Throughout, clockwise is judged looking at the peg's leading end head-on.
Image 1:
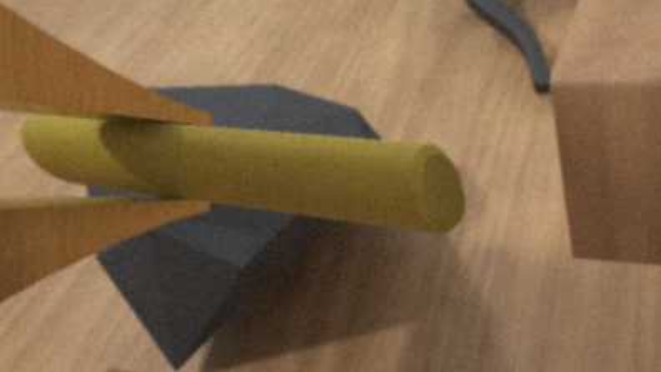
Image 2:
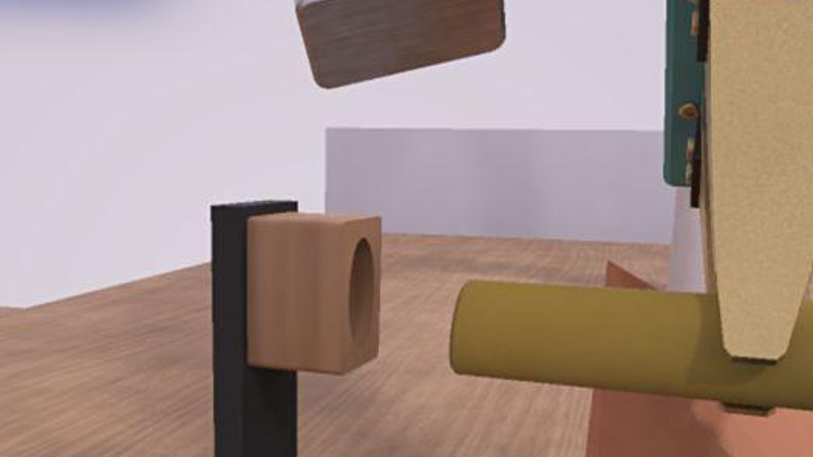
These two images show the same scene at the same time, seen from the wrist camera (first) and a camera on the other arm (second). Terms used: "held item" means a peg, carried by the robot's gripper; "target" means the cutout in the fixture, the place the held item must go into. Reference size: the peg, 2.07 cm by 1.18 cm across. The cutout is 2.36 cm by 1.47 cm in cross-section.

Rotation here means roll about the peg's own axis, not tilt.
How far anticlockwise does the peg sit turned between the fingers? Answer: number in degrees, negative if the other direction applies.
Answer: -25

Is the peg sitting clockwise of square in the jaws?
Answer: Yes
